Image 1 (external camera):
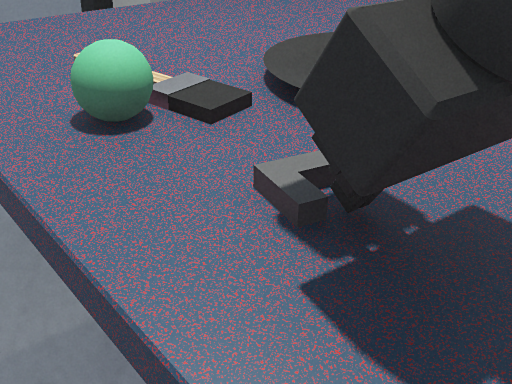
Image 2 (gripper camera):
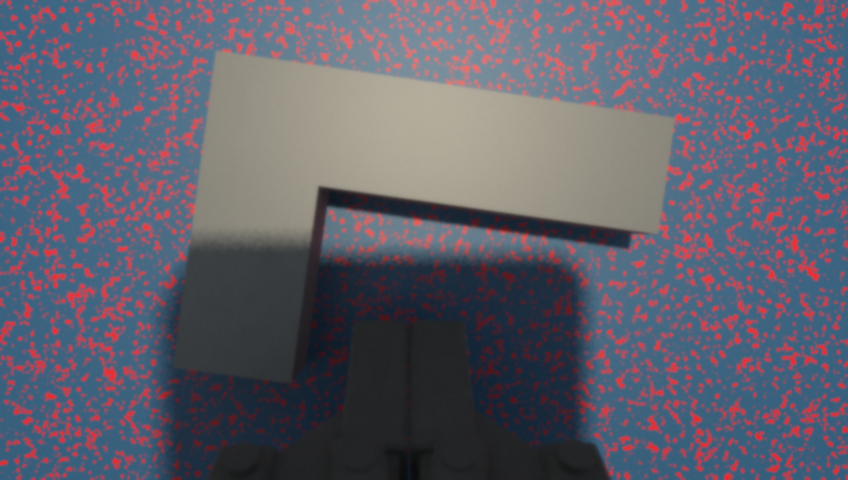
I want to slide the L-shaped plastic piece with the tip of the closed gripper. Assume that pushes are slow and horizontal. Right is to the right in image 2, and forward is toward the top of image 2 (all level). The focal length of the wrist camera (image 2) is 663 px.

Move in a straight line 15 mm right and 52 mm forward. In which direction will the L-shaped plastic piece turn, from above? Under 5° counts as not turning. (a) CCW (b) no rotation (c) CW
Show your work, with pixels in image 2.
The push goes from [409, 362] to [496, 61].
In image 2, it goes mostly up.
The center of mass is at [382, 186].
The push's line passes right of the center of mass.
Pushing up, right of the center of mass, turns it counterclockwise.
Answer: a

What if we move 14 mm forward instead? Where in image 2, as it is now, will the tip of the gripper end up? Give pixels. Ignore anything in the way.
[409, 280]

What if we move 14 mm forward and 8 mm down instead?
[409, 277]
